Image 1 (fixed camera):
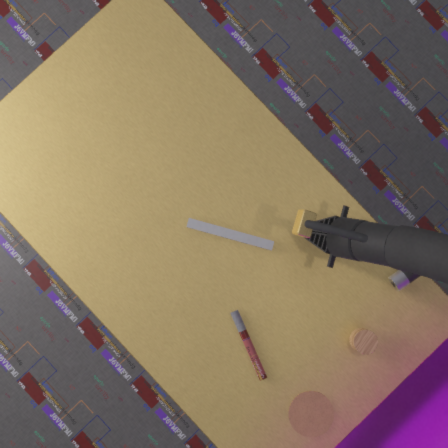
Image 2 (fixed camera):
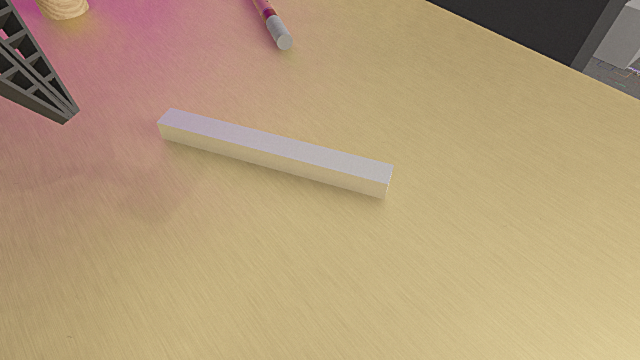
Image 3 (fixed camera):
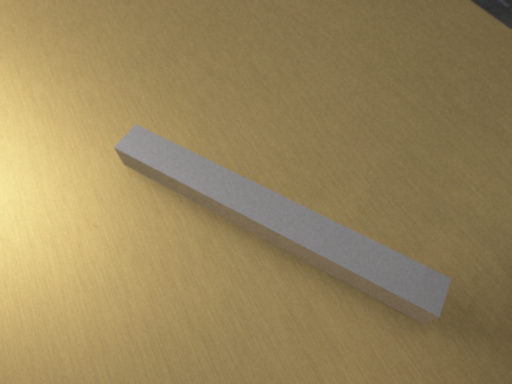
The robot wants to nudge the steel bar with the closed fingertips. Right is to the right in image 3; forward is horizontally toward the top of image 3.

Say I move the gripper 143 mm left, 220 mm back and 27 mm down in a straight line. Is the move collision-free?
No.
